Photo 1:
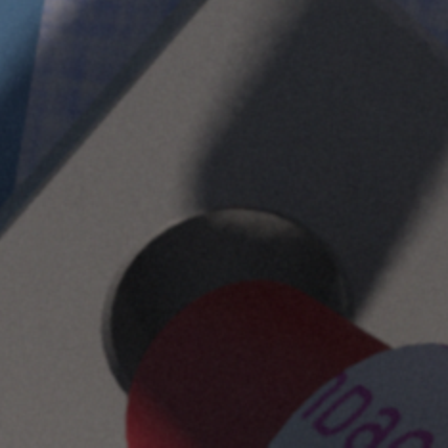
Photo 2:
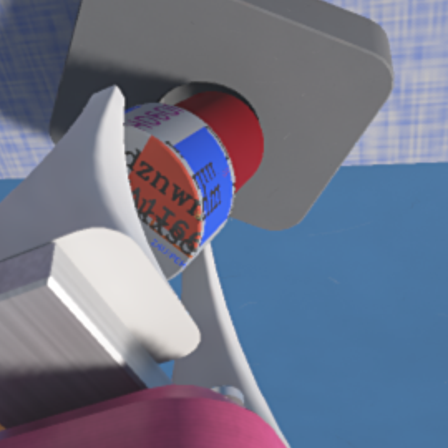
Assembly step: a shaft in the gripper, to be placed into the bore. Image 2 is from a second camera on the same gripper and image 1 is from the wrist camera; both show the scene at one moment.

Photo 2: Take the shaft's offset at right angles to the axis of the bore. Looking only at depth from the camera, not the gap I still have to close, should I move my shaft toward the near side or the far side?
Toward the far side.

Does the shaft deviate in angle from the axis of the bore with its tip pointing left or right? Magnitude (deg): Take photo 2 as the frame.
right, 17°

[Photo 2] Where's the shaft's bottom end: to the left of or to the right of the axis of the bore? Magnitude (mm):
right, 4.4 mm

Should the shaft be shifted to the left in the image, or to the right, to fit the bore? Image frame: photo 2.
It should be shifted to the left.

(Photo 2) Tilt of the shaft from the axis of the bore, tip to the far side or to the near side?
far side

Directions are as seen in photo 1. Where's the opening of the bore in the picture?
(230, 323)

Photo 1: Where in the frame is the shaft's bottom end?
(232, 389)

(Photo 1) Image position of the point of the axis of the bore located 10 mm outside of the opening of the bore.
(230, 361)

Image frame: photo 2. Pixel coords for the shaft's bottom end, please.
(216, 140)

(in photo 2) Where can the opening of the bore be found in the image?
(204, 128)

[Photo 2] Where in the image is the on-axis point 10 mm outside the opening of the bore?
(199, 148)

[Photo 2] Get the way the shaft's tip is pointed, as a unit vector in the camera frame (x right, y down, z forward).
[0.44, -0.31, 0.85]

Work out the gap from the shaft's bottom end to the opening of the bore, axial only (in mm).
7.9 mm

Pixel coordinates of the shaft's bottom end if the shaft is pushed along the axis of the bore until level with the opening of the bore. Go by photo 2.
(220, 124)

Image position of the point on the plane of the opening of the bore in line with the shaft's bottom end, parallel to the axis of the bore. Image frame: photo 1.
(232, 357)

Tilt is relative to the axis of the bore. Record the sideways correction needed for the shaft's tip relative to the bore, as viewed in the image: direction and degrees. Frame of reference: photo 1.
Right, 24°

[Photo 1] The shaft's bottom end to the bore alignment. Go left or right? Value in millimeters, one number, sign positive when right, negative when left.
-0.2

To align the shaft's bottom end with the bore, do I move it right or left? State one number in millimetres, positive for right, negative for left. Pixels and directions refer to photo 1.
-0.2
